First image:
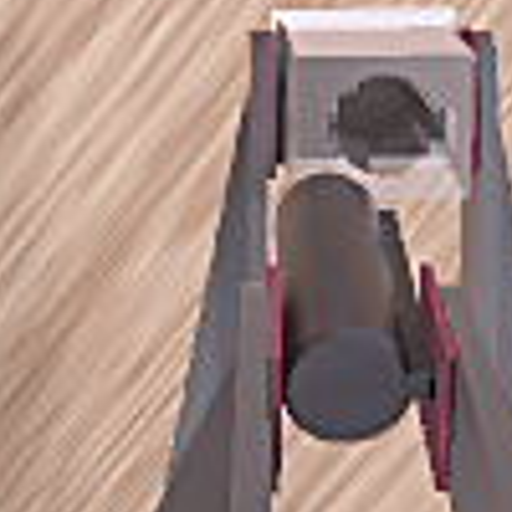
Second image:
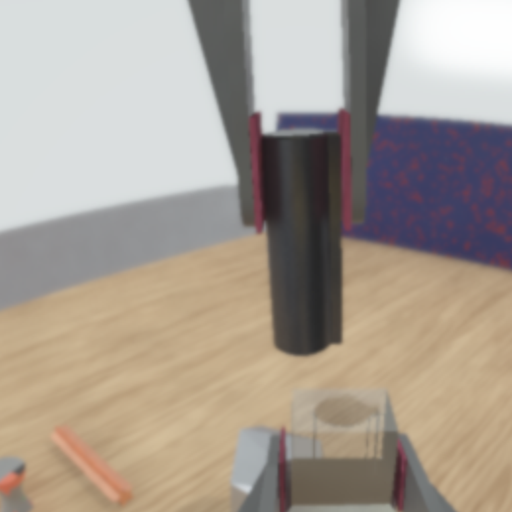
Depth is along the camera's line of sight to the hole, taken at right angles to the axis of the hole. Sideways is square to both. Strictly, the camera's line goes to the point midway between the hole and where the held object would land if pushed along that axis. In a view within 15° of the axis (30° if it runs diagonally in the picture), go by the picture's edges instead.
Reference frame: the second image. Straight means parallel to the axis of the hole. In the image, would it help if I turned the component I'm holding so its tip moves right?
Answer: No

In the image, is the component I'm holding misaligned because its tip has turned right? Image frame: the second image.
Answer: Yes

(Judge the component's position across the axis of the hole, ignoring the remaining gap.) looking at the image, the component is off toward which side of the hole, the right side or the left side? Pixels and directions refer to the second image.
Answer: the left side

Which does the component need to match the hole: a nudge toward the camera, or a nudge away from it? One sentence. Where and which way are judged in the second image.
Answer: It needs a nudge away from the camera.

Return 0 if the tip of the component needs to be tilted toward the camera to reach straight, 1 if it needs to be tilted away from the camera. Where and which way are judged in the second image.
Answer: 0
